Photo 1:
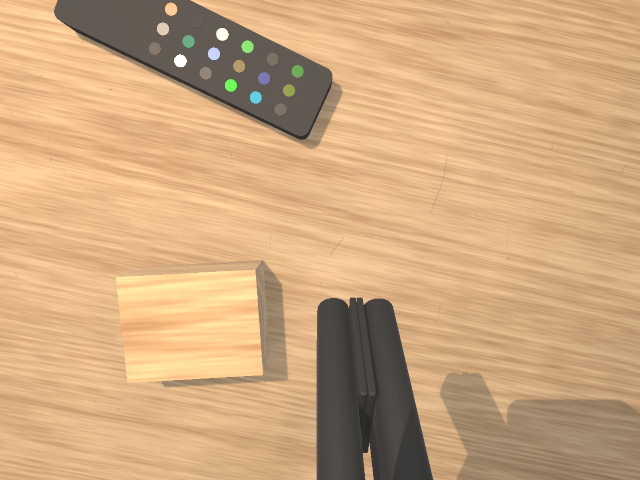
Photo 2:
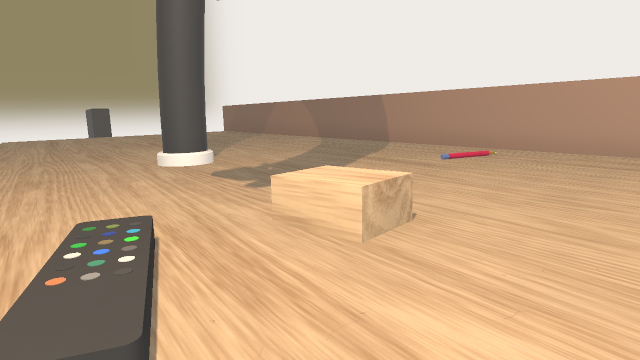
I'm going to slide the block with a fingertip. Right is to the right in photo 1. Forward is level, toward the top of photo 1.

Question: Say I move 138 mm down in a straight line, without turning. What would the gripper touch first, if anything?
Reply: Nothing
